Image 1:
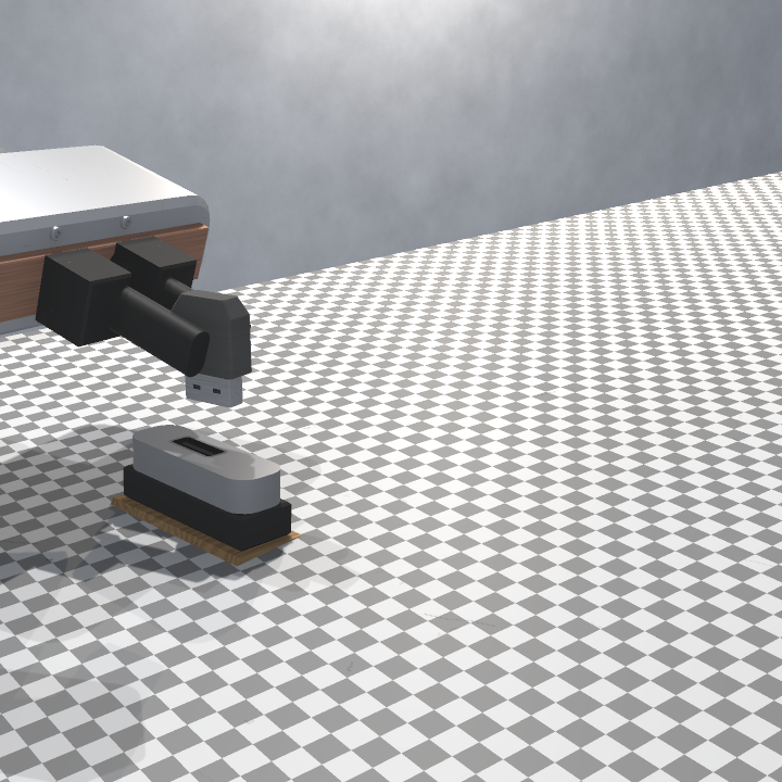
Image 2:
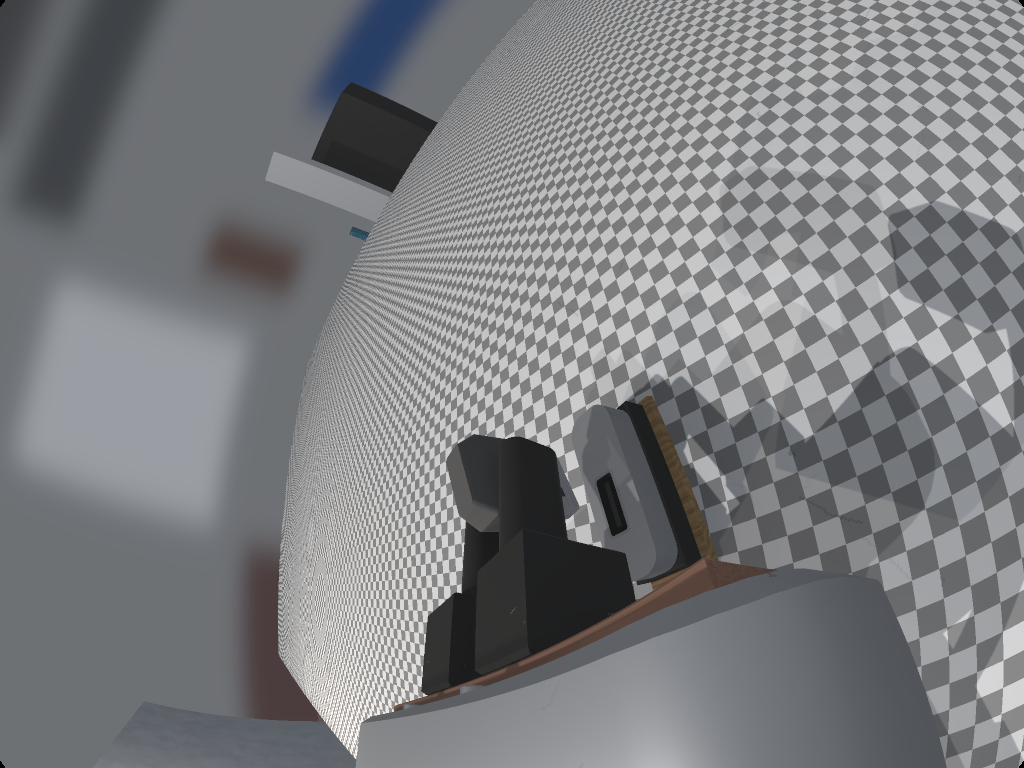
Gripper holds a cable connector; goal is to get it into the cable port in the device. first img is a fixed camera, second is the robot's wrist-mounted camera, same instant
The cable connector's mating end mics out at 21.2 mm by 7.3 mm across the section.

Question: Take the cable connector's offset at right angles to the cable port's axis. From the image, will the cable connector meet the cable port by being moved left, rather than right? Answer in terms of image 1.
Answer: Yes

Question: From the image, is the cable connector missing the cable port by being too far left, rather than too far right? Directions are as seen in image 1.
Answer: No

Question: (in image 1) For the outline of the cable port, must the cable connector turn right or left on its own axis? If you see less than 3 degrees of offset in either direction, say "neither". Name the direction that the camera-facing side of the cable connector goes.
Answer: Left

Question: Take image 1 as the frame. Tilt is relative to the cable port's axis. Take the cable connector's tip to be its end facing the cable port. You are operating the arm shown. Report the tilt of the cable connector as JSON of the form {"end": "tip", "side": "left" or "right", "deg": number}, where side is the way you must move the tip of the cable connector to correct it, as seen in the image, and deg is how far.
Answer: {"end": "tip", "side": "left", "deg": 2}

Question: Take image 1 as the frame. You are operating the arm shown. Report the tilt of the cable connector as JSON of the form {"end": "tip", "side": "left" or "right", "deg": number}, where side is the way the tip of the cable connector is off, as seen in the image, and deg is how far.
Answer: {"end": "tip", "side": "right", "deg": 2}

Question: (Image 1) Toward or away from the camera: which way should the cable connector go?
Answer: Away from the camera

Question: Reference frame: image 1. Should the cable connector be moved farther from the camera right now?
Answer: Yes
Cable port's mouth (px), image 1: (197, 446)
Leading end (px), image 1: (214, 400)
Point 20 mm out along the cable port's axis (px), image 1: (197, 393)
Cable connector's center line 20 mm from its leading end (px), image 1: (211, 345)
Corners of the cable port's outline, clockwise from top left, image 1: (170, 441), (188, 436), (225, 451), (208, 456)
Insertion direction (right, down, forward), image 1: [-0.04, 0.96, 0.29]
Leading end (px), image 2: (562, 487)
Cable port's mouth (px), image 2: (611, 504)
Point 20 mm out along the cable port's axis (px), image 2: (567, 503)
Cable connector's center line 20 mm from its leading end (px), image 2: (512, 484)
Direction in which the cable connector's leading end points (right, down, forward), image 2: [0.82, 0.20, 0.54]
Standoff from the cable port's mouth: 19 mm
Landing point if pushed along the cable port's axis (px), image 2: (601, 489)
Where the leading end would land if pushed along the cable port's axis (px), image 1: (214, 450)
